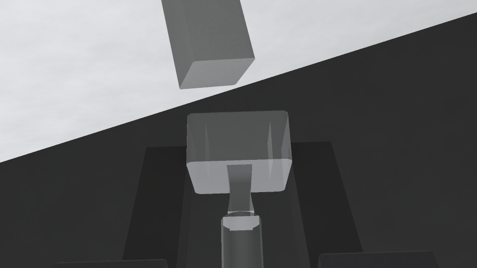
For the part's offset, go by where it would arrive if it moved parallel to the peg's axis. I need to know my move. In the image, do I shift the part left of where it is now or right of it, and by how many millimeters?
Left of it, 2 mm
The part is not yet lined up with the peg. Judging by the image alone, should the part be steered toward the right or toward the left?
Toward the left
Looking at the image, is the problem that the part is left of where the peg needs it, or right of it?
It's right of it.
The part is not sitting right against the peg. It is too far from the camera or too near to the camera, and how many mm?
Too far from the camera, by 13 mm.
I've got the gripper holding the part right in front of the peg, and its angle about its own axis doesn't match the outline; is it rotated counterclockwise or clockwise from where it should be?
It's rotated 19° counterclockwise from where it should be.
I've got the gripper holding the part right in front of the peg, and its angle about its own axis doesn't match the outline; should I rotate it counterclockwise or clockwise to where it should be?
Rotate it 19° clockwise.
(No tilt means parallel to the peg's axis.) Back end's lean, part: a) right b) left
b
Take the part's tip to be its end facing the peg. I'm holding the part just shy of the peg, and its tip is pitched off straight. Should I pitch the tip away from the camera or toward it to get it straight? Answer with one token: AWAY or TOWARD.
TOWARD
